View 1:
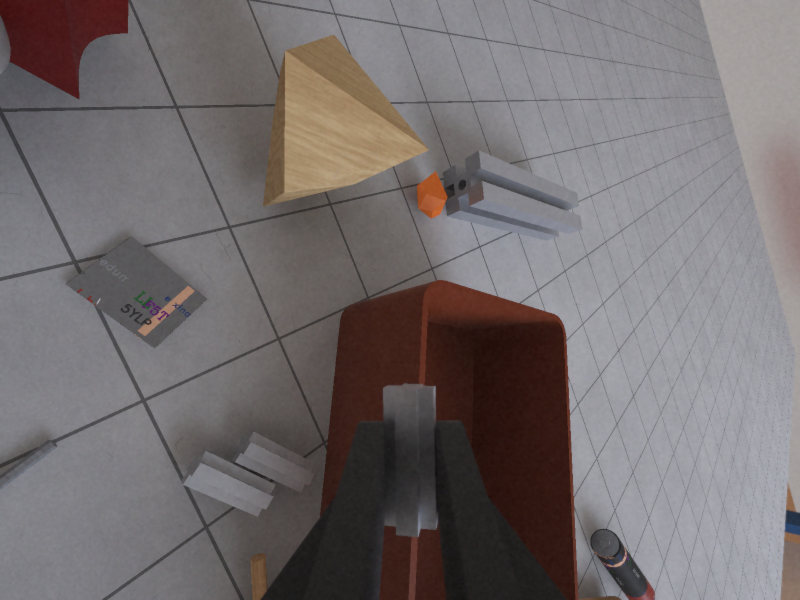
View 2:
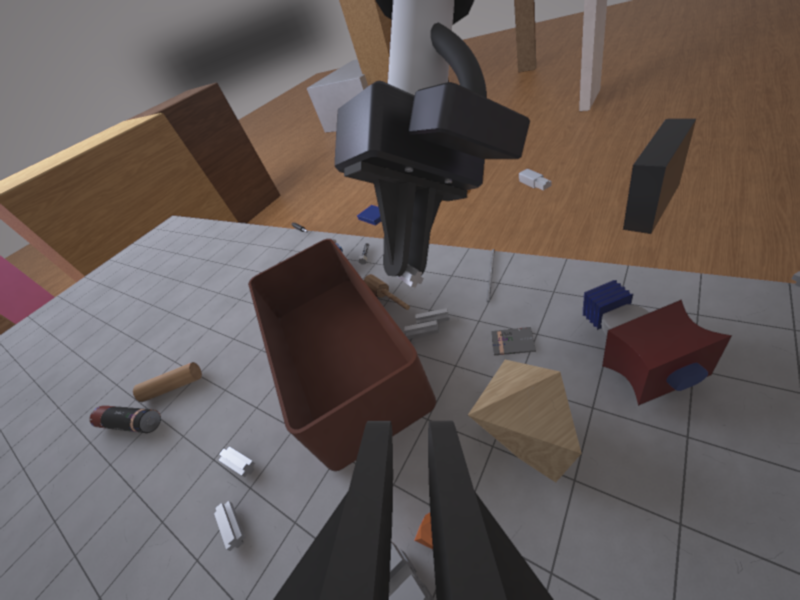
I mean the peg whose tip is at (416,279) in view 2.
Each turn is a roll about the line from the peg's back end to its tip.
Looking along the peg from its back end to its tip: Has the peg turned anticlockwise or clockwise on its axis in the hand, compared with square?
anticlockwise
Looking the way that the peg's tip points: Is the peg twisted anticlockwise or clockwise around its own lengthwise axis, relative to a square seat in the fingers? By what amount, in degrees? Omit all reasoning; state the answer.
10 degrees anticlockwise
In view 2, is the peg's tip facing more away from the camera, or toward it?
toward
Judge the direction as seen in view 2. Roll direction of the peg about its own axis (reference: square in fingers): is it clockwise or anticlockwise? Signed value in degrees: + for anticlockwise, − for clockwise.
-10
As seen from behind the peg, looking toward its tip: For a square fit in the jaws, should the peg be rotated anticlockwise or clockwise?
clockwise
